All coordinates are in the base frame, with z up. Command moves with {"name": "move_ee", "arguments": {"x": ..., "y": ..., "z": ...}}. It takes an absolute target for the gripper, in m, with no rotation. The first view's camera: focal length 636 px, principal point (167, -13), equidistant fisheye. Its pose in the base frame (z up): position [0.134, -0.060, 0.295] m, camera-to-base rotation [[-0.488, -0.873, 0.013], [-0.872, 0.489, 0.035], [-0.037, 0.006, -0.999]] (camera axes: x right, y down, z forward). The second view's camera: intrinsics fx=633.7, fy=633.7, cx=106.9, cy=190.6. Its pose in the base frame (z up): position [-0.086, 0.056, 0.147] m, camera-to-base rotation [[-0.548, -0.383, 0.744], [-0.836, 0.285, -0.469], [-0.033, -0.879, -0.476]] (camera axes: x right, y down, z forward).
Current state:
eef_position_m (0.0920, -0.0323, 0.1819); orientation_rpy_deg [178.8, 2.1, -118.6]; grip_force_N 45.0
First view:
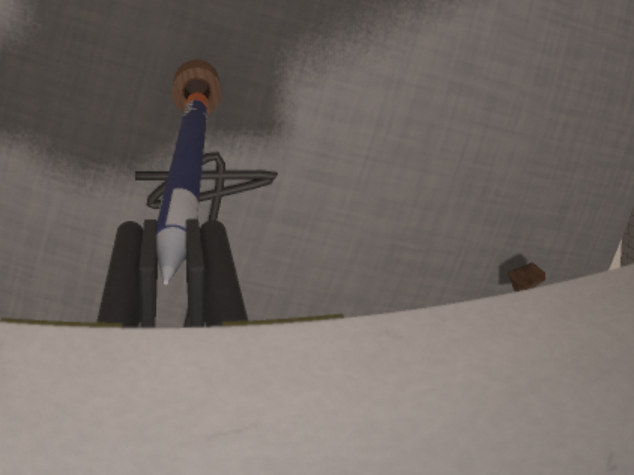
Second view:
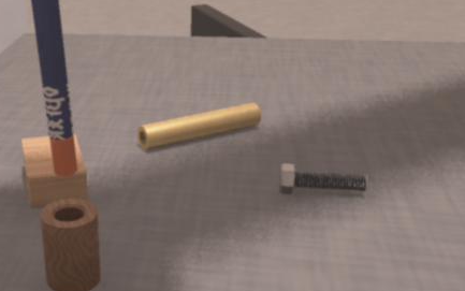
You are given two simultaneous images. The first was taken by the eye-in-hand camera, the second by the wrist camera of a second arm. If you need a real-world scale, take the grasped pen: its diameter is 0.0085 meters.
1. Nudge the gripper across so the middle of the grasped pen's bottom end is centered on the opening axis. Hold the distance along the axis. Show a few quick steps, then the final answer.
Now at (0.0920, -0.0323, 0.1819)
Move by (0.0010, -0.0005, 0.0000)
x: 0.0920 + 0.0010 = 0.0930
y: -0.0323 - 0.0005 = -0.0328
z: 0.1819 + 0.0000 = 0.1819
Answer: {"name": "move_ee", "arguments": {"x": 0.0930, "y": -0.0328, "z": 0.1819}}
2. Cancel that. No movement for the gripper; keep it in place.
{"name": "move_ee", "arguments": {"x": 0.0920, "y": -0.0323, "z": 0.1819}}
